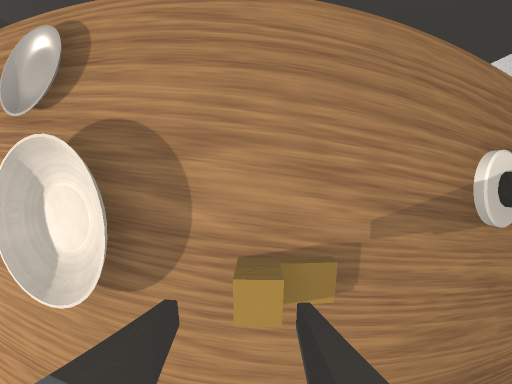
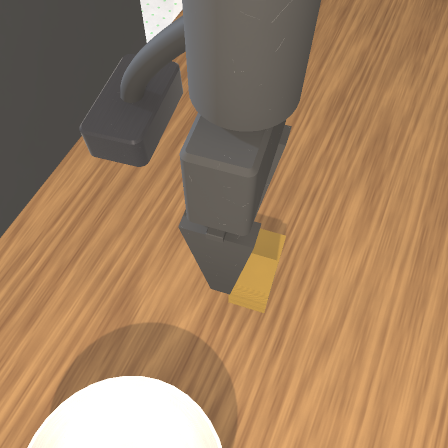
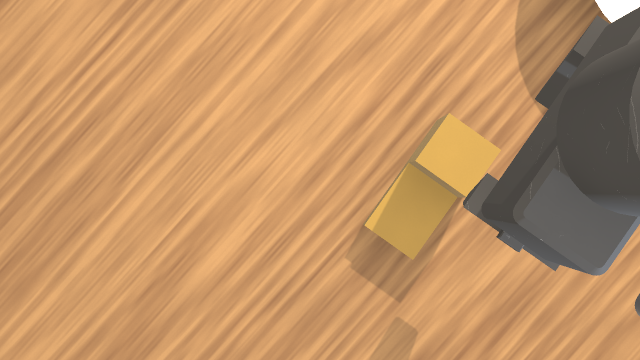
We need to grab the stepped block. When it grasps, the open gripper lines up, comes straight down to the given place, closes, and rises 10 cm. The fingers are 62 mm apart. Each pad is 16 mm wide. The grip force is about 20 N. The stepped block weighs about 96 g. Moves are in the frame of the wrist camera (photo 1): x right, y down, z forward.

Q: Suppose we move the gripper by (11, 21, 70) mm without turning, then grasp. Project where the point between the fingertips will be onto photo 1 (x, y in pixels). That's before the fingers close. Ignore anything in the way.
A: (257, 299)

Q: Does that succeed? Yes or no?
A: Yes

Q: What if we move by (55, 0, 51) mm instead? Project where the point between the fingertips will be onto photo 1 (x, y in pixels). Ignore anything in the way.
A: (319, 281)

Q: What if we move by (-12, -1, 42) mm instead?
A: (223, 285)

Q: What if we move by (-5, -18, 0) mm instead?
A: (225, 282)

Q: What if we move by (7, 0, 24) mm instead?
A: (250, 298)
